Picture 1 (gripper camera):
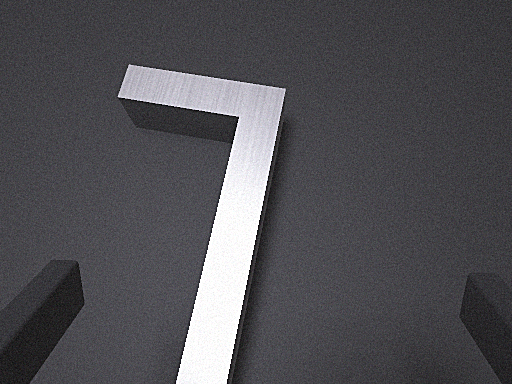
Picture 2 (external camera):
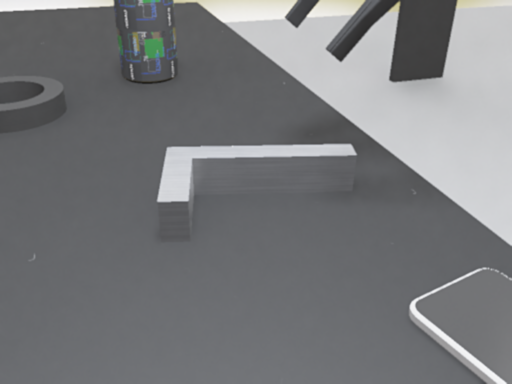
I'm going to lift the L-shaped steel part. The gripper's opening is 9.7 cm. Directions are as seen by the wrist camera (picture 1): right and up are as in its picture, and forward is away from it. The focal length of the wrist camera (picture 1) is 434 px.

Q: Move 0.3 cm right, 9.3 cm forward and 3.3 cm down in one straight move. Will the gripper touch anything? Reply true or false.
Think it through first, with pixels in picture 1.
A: Path of the gripper's tip: [269, 289] to [268, 314]
Height above the table: 11.9 cm to 2.0 cm
Nothing is in the way.
Answer: false

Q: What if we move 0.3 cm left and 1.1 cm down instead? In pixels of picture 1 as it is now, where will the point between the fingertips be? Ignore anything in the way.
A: [259, 330]

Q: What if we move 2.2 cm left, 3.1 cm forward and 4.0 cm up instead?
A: [198, 144]

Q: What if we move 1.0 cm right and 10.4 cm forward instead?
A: [282, 241]
